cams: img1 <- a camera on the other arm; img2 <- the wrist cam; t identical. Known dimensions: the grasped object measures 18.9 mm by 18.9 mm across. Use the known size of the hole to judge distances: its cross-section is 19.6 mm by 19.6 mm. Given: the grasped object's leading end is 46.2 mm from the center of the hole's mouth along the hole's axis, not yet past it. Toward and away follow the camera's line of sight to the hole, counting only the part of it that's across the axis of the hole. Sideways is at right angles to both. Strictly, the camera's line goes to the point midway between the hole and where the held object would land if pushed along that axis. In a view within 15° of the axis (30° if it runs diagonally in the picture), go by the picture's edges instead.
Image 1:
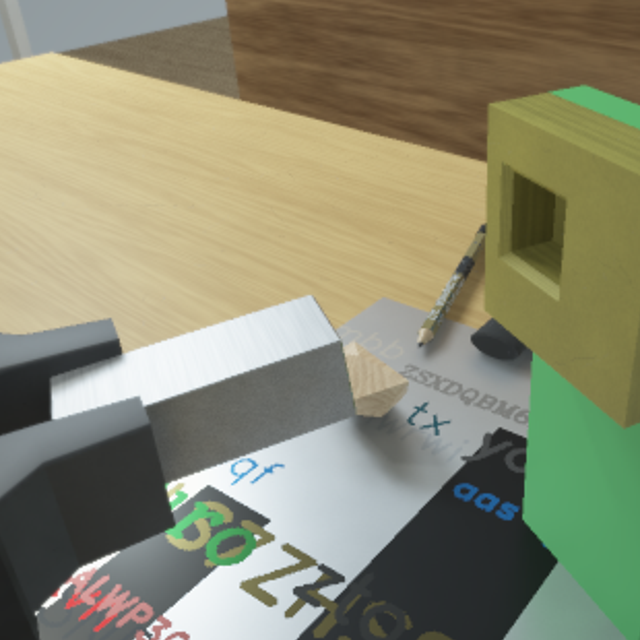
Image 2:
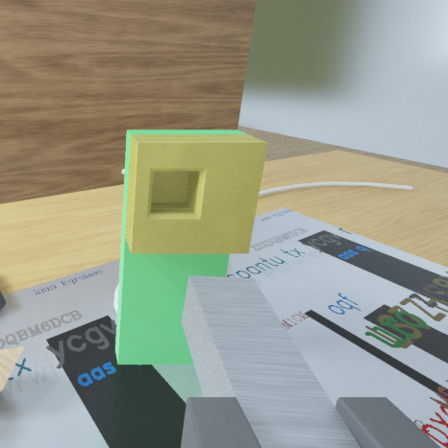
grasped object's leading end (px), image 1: (335, 353)
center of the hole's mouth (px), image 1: (529, 230)
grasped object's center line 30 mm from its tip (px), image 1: (190, 402)
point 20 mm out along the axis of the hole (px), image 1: (448, 252)
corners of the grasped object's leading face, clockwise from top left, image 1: (314, 296), (341, 339), (356, 411), (329, 365)
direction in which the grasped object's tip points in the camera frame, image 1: [0.91, -0.31, 0.26]
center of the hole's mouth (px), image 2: (176, 194)
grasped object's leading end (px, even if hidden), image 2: (215, 299)
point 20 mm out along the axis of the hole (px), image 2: (192, 214)
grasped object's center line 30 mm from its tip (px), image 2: (258, 397)
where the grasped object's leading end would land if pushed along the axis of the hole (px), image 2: (170, 229)
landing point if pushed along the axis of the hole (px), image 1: (524, 296)
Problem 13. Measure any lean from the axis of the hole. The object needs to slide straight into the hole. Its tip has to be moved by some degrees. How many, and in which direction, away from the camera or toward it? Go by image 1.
6.7 degrees, away from the camera.
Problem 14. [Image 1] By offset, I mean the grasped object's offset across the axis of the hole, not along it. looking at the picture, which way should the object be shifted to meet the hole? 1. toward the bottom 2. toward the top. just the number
2
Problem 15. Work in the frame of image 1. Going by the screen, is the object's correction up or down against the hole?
The correction is up on the screen.
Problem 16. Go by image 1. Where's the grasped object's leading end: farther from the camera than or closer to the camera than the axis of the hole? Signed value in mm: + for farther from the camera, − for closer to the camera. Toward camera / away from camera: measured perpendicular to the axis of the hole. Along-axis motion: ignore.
9.6
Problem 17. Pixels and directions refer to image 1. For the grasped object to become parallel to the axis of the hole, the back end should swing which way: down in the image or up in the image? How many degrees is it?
up, 2.3 deg
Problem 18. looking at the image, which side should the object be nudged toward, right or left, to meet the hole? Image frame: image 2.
right
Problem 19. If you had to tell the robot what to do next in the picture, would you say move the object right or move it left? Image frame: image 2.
I'd say move it right.
